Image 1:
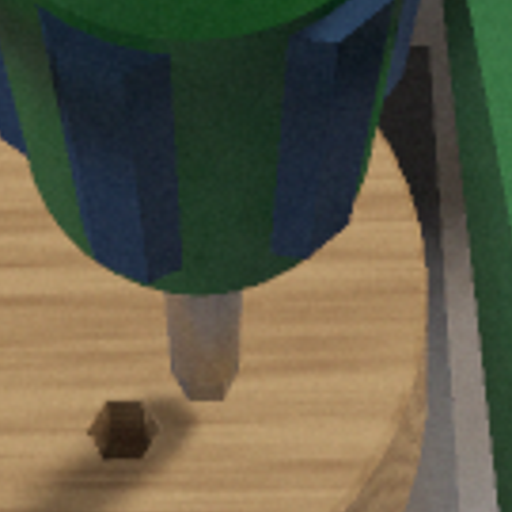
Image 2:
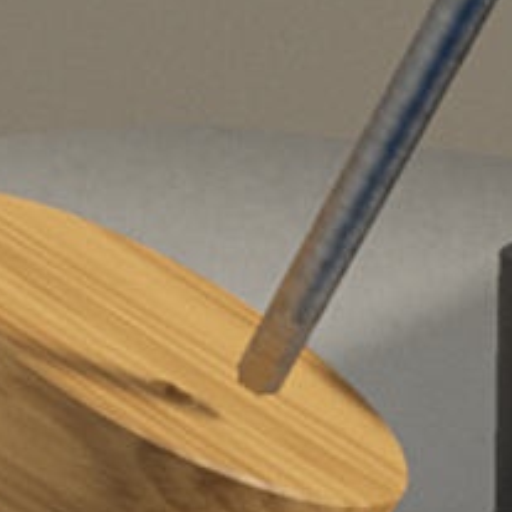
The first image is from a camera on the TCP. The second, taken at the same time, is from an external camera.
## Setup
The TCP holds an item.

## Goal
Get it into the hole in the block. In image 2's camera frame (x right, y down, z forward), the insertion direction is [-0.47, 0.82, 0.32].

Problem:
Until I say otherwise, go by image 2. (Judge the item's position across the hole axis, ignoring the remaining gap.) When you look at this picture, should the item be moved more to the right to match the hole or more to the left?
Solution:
left
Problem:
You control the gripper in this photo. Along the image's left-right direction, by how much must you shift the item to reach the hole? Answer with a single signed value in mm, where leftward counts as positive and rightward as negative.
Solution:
+6 mm
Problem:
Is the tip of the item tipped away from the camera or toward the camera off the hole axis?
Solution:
Away
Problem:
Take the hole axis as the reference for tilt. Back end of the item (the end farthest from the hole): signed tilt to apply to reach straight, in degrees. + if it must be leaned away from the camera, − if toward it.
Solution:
20.4°
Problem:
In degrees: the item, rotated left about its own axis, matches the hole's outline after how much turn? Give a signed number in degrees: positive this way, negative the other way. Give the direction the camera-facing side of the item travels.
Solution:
0.9
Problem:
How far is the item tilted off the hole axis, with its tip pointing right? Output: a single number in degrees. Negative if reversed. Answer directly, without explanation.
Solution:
1.1
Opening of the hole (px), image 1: (123, 428)
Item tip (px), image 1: (205, 371)
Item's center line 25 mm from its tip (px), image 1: (203, 313)
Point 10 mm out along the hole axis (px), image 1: (113, 360)
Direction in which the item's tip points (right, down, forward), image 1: [0.03, 0.41, 0.91]
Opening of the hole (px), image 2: (174, 391)
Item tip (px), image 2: (256, 381)
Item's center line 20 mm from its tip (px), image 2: (339, 230)
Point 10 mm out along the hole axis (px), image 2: (223, 304)
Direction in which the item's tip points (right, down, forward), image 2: [-0.36, 0.69, 0.63]
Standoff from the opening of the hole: 5 mm
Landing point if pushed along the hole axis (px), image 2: (232, 422)
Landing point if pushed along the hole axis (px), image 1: (208, 404)
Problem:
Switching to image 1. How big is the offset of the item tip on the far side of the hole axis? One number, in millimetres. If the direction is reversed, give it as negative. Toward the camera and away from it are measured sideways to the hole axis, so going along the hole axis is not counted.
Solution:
1
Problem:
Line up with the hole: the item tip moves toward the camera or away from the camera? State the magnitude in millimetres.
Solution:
1 mm toward
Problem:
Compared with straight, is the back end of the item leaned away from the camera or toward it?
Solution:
Toward the camera
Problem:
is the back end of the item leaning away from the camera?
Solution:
no
